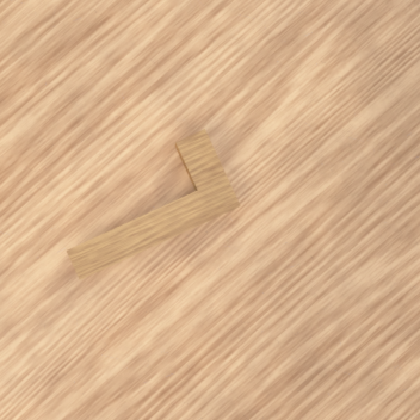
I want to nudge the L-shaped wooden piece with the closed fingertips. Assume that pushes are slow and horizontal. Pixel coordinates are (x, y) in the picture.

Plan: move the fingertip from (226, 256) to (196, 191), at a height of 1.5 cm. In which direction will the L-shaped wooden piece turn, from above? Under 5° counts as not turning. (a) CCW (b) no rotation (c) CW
a

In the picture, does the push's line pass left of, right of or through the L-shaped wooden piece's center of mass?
Right of it

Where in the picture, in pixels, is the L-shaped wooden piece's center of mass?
(164, 212)

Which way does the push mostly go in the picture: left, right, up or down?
up
